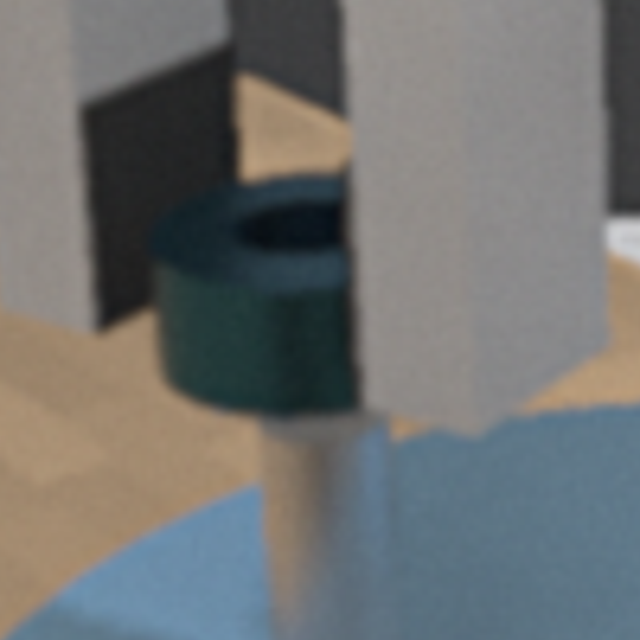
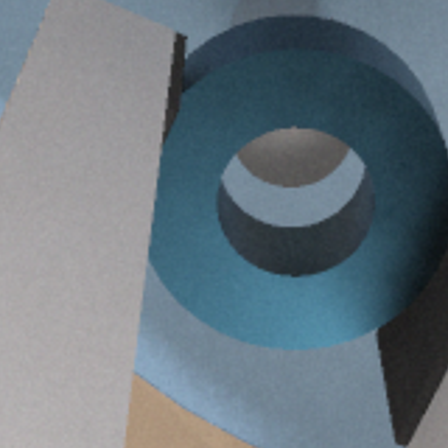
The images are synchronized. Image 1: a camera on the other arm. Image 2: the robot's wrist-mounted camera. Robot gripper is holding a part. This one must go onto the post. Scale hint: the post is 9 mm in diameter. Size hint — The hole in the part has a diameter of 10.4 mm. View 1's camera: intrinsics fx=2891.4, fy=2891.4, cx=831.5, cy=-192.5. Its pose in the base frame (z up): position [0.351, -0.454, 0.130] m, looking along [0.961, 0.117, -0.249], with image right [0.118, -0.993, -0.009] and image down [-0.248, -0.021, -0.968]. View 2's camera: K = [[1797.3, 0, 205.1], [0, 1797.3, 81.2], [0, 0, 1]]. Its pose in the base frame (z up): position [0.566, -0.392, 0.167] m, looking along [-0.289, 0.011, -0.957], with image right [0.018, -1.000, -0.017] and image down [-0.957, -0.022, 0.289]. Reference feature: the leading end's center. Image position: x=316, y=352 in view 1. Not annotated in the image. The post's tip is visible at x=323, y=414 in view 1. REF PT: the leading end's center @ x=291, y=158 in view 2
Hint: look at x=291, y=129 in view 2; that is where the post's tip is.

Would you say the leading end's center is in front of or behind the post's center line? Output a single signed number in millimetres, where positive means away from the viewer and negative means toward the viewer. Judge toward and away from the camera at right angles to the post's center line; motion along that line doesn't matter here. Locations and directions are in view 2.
0.5
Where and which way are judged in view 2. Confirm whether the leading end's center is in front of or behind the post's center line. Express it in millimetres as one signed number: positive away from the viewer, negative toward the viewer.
0.5
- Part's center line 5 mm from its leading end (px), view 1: x=312, y=283
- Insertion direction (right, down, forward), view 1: [0.01, 0.97, 0.25]
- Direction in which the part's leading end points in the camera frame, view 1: [0.01, 0.97, 0.24]
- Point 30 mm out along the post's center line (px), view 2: x=307, y=294
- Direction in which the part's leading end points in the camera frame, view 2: [0.02, -0.28, 0.96]
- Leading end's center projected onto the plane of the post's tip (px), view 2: x=289, y=136
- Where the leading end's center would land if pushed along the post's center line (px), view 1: x=319, y=417
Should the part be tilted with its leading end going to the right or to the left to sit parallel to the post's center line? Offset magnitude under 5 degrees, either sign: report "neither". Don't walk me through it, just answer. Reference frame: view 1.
neither
